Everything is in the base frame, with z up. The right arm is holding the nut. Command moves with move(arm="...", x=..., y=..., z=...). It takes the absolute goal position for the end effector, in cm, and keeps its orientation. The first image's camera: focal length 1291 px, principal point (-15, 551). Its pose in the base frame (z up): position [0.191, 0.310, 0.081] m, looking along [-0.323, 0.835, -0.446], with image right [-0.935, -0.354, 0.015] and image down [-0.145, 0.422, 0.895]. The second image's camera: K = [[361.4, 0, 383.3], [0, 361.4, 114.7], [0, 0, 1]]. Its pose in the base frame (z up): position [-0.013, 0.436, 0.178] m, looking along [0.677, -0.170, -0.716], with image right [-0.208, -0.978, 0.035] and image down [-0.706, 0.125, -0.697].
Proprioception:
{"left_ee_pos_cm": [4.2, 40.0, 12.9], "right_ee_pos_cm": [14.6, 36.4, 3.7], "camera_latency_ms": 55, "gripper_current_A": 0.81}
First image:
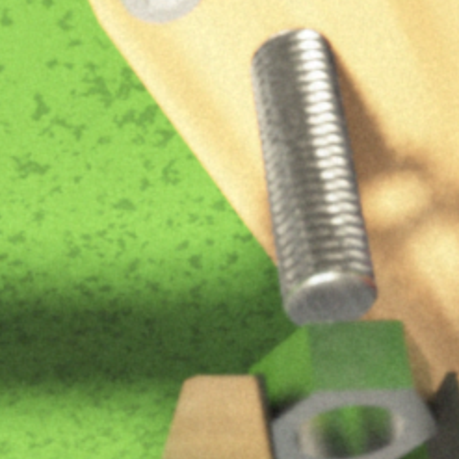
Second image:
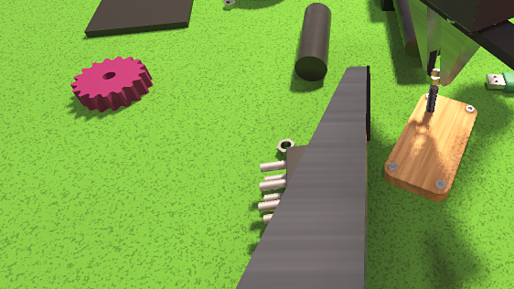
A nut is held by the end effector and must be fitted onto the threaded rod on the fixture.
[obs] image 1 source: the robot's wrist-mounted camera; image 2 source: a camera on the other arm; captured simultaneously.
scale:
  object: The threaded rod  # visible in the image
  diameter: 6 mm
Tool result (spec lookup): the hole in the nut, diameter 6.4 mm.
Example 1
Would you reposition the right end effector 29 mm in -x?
move(arm="right", x=11.7, y=36.4, z=3.7)
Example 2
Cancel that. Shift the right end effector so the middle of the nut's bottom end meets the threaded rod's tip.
move(arm="right", x=14.6, y=36.4, z=3.3)
